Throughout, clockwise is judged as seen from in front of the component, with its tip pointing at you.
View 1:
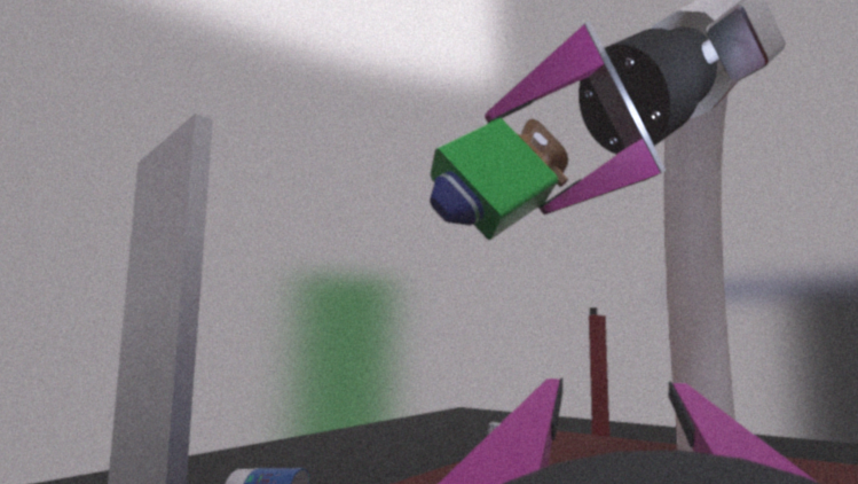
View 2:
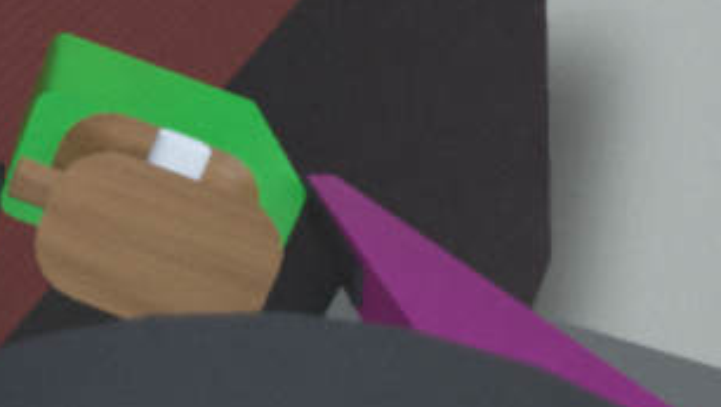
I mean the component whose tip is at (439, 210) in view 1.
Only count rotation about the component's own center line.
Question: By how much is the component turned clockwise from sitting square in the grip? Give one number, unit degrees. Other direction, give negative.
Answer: -20
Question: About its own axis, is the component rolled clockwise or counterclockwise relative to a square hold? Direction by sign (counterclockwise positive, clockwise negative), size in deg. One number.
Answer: 20
